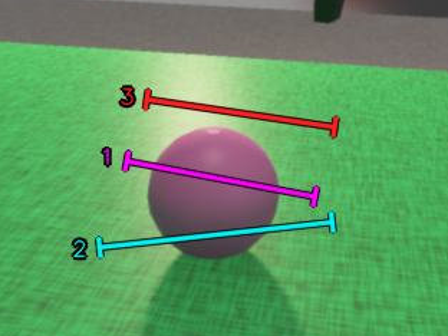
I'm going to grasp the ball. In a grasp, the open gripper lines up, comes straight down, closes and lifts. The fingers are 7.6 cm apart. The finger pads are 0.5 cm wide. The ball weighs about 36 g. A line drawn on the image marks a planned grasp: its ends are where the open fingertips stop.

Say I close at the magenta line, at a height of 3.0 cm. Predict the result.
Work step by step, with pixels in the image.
Open fingertips: (126, 161) and (314, 196)
Way in: clear.
The fingers overlap it by 1.9 cm from their tips.
Width at the pads: 4.6 cm
Once gripped, the pads press on it about 10° from head-on.
Weight: about 36 g
Center of mass: (214, 192), 0.1 cm horizontally from the middle of where it's gripped
The pads can hold that.
Answer: It's held firmly, and lifts cleanly.
